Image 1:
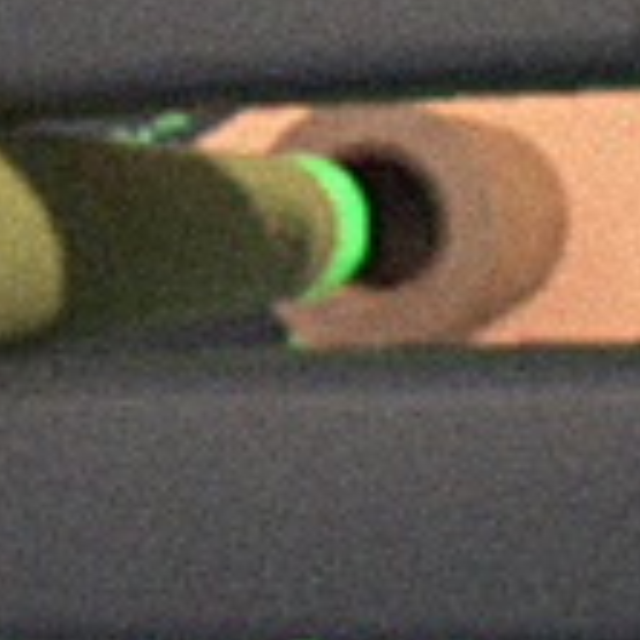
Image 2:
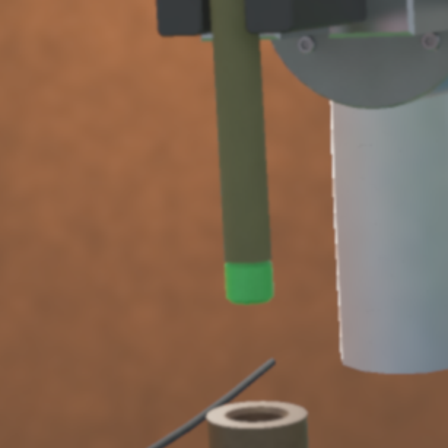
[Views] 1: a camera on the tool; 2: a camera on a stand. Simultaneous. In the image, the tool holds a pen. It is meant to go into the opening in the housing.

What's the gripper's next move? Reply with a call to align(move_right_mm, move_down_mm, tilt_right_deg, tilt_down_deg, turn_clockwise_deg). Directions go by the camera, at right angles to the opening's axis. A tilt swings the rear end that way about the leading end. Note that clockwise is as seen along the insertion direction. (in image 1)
align(0.0, 0.0, -1, 0, 0)
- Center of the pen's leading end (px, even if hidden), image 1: (297, 227)
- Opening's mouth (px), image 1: (367, 224)
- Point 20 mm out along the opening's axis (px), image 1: (313, 227)
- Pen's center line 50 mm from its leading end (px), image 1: (72, 236)
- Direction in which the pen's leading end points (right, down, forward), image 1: [0.31, -0.04, 0.95]
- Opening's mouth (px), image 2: (256, 414)
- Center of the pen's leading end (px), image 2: (250, 300)
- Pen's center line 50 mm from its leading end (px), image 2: (238, 76)
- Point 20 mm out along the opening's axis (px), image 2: (251, 325)
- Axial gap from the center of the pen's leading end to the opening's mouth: 25.4 mm
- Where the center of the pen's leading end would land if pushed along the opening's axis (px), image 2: (256, 414)
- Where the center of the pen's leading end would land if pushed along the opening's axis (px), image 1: (368, 224)

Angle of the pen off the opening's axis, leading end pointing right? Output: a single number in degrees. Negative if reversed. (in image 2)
0
